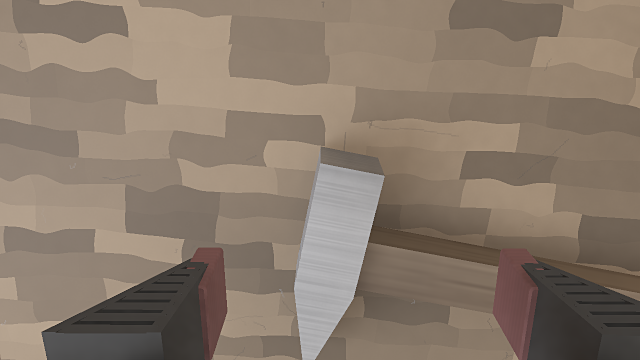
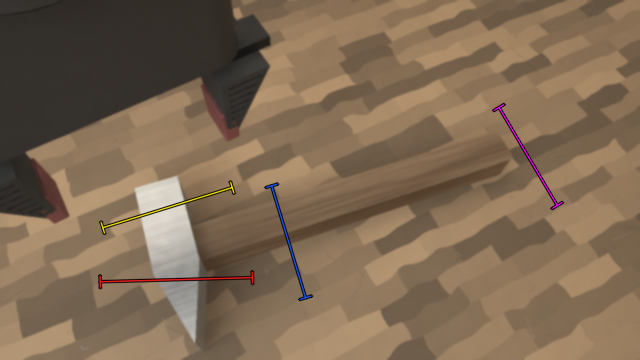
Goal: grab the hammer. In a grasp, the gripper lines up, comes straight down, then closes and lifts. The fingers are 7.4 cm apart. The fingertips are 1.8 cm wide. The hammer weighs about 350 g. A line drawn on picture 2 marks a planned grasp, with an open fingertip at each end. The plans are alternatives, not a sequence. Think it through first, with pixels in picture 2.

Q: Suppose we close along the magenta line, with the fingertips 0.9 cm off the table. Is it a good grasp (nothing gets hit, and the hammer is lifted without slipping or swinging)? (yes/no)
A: Open fingertips: (498, 107) and (557, 205)
Way in: clear.
Between the pads: nothing. They close 0.6 cm to the side of it.
Answer: no

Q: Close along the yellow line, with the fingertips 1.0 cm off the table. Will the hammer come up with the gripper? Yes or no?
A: Open fingertips: (102, 227) and (232, 187)
Way in: clear.
The fingers overlap it by 1.3 cm from their tips.
Width at the pads: 2.3 cm
Once gripped, the pads press on it head-on.
Weight: about 350 g
Center of mass: (199, 242), 3.0 cm horizontally from the middle of where it's gripped
The pads can hold that.
Answer: Yes
